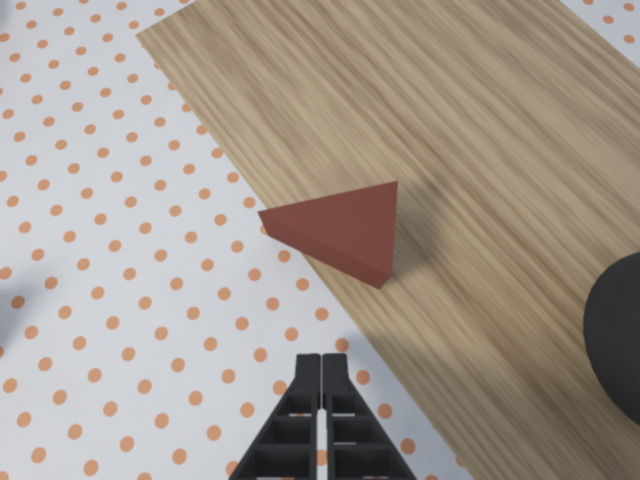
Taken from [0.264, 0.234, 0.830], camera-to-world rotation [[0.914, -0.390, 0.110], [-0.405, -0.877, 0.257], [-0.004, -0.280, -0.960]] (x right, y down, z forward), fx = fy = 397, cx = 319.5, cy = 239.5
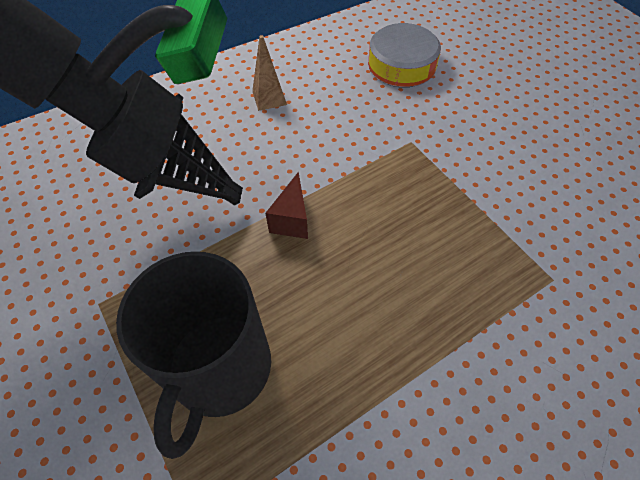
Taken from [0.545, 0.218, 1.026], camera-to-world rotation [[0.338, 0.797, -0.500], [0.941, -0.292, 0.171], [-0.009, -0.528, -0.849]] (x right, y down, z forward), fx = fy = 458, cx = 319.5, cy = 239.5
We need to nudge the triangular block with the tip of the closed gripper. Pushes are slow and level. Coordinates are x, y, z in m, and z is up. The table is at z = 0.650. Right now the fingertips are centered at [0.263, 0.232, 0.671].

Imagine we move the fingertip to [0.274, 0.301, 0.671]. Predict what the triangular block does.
It slides, and turns clockwise by about 35° (seen from above).

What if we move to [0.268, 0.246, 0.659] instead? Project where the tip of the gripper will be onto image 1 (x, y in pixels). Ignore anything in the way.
[318, 324]
